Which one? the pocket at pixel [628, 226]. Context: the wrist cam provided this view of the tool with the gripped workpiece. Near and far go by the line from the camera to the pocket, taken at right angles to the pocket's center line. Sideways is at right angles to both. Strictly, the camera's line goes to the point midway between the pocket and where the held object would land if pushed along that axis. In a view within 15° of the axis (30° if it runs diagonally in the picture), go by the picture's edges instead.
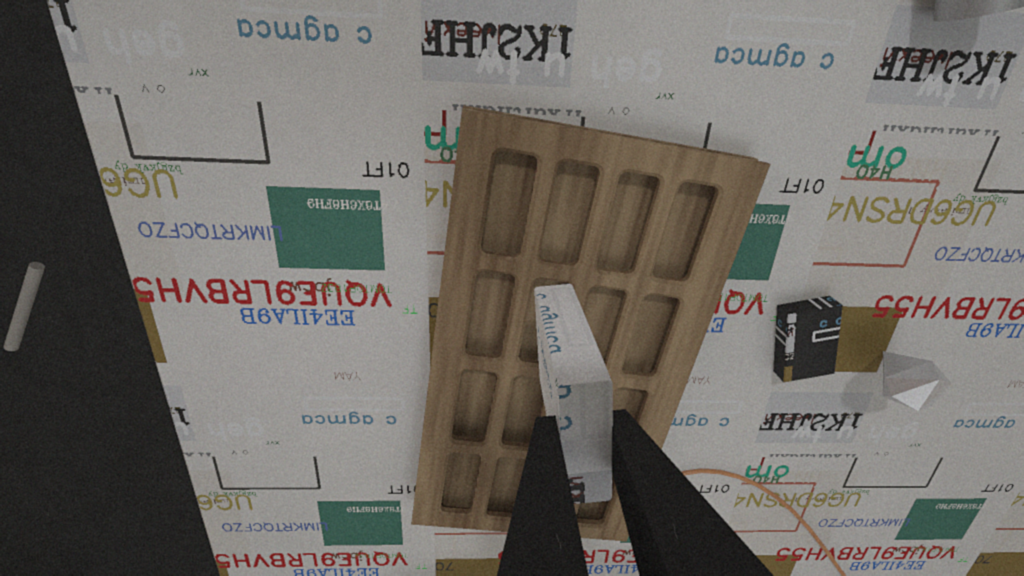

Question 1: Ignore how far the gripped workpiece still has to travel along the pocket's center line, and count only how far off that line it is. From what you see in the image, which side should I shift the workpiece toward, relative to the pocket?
The right
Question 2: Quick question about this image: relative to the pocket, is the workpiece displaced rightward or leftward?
It's displaced leftward.
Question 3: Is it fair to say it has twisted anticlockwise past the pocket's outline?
Yes
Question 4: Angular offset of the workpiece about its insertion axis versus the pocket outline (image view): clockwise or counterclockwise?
counterclockwise
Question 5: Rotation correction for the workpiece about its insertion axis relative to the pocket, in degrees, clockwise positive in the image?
+14
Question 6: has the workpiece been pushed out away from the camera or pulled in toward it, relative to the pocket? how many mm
pushed out away from the camera, 9.4 mm
